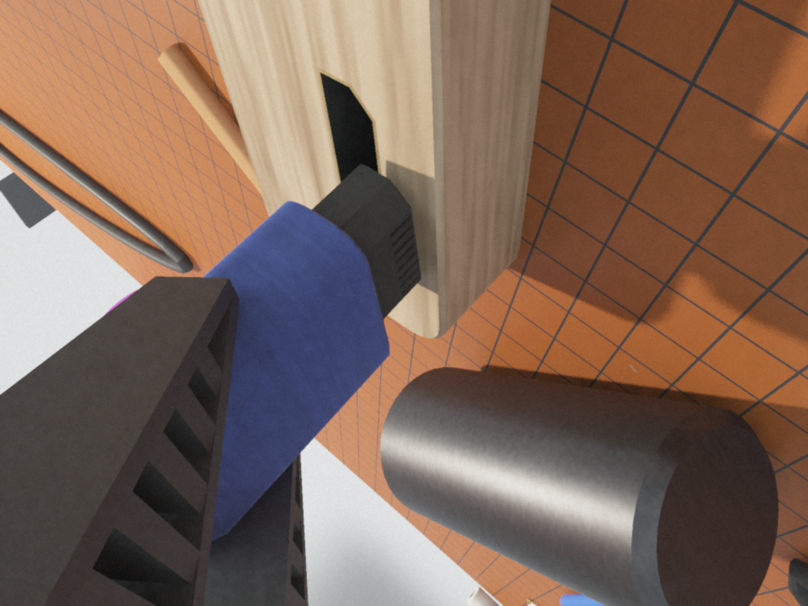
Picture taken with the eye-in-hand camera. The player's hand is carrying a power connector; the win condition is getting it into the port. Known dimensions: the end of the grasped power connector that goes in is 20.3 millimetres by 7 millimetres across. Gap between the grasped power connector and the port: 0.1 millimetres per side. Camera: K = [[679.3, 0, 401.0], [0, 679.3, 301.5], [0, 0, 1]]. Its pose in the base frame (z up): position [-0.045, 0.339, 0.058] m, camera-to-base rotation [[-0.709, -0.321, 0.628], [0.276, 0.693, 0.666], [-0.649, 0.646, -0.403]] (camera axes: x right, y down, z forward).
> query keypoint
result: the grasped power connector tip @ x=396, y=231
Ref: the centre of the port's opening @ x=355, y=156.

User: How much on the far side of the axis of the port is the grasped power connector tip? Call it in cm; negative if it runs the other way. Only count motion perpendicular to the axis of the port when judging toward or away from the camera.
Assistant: 0.31
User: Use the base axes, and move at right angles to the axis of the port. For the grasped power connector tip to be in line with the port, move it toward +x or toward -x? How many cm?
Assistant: 0.36 cm +x
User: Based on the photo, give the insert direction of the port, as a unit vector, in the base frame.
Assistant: [0.00, 0.00, -1.00]
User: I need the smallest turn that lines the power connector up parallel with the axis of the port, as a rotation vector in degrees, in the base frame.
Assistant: [4, -1, 0]
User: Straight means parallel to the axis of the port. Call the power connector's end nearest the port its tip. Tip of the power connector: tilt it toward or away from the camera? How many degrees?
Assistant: Away, 3°
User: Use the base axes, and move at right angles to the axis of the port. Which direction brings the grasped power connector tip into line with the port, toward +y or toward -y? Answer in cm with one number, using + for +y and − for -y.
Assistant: -0.97
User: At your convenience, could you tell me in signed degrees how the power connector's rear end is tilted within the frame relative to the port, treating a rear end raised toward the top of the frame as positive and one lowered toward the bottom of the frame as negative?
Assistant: -2°
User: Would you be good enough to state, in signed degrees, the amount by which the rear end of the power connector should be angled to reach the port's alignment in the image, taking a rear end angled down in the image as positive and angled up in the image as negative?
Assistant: -2°
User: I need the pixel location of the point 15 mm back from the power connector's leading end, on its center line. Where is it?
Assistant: x=312, y=316
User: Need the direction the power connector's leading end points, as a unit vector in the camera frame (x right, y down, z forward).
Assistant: [0.64, -0.68, 0.35]
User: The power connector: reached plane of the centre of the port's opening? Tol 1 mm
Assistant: Yes
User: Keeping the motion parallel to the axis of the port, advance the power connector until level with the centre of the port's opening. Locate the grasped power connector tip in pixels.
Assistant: x=400, y=227
